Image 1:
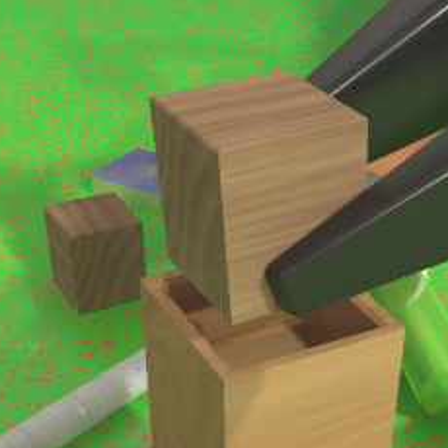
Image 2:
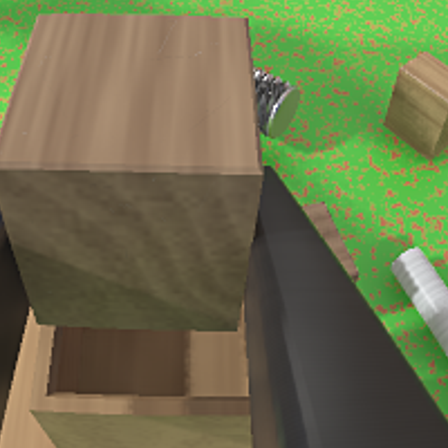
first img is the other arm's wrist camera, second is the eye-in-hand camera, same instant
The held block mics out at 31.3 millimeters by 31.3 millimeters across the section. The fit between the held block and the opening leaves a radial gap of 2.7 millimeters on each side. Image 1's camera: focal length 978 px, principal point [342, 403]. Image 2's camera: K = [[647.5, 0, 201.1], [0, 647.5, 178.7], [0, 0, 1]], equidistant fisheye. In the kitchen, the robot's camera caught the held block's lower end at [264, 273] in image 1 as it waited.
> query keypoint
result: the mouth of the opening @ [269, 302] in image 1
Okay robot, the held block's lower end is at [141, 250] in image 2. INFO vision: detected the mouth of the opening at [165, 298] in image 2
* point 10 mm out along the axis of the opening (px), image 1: [270, 264]
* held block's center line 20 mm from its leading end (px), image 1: [260, 187]
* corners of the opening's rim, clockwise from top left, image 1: [161, 282], [300, 249], [381, 323], [232, 366]
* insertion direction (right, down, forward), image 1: [-0.06, 0.78, 0.62]
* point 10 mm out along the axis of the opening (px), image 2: [162, 269]
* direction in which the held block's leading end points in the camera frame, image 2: [-0.04, 0.67, 0.74]
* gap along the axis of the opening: 10.6 mm
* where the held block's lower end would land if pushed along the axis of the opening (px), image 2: [146, 282]
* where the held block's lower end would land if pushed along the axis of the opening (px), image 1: [264, 314]
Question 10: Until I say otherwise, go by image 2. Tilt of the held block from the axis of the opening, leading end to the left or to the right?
left
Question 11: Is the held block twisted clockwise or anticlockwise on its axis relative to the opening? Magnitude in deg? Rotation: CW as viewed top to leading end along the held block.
0 deg
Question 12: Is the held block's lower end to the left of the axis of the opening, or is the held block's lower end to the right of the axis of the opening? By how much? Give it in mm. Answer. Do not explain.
left, 3.2 mm
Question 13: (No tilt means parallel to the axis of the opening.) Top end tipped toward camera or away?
away
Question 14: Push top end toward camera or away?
toward
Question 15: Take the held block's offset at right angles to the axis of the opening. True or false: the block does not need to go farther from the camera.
True
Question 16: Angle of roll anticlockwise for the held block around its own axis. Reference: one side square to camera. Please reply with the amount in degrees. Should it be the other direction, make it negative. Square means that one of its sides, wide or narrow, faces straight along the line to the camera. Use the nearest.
-6
